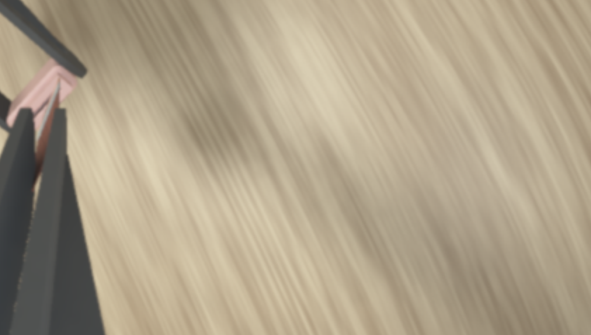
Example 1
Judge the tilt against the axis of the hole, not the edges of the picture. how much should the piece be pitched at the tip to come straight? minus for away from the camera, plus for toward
-2.4°
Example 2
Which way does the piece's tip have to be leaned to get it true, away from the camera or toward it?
Away
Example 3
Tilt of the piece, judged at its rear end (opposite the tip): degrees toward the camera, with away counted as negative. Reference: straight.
-2.4°
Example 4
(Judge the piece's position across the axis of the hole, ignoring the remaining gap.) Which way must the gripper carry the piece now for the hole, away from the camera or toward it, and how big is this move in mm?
Away from the camera, 3.2 mm.
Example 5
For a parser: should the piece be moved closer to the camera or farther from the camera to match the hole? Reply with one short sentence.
It should be moved farther from the camera.
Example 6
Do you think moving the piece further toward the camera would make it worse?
Yes
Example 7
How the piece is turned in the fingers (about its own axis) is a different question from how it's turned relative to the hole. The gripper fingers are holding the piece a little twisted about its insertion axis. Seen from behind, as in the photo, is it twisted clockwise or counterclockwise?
Clockwise
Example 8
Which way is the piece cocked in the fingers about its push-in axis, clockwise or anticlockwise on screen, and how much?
clockwise, 21.4°
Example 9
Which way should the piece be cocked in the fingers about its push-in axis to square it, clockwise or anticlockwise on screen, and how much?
anticlockwise, 21.4°
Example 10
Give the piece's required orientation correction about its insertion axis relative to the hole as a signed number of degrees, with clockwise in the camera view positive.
20.4°
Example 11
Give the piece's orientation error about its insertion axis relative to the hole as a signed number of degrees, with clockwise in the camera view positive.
-20.4°
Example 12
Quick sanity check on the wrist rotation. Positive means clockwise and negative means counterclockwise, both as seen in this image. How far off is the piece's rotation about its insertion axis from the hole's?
-20.4°
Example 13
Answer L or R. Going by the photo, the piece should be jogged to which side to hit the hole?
L
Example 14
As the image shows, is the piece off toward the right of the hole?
Yes
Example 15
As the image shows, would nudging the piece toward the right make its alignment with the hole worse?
Yes
